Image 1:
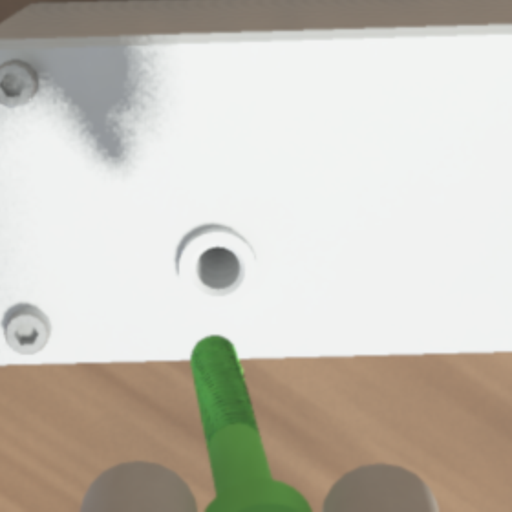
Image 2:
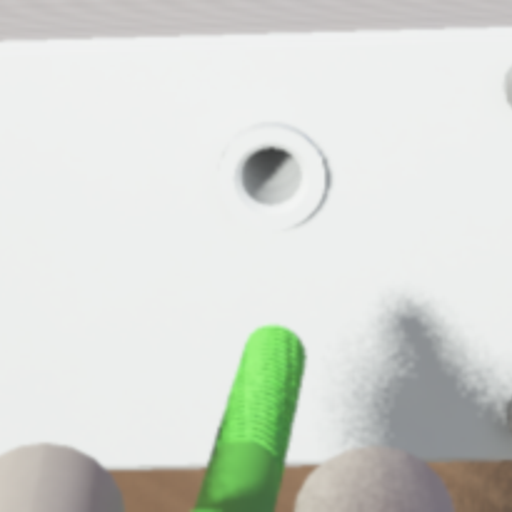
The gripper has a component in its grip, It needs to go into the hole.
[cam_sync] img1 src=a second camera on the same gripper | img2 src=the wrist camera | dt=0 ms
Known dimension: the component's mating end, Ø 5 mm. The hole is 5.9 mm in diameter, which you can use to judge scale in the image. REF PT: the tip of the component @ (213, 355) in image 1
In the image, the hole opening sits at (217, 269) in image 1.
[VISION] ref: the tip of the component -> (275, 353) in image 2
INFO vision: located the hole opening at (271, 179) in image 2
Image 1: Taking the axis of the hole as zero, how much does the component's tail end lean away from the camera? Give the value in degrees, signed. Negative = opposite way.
0.6
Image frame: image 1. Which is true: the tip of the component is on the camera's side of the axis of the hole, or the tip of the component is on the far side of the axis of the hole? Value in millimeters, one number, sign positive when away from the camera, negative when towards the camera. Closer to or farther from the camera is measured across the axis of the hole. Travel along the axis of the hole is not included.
-2
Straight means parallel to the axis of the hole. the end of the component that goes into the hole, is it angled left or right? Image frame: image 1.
left
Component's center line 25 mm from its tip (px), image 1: (249, 508)
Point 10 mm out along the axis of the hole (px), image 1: (214, 302)
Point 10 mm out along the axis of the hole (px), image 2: (276, 222)
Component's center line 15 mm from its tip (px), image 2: (247, 461)
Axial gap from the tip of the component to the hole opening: 29 mm
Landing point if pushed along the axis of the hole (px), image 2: (263, 202)
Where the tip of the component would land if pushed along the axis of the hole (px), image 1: (223, 252)
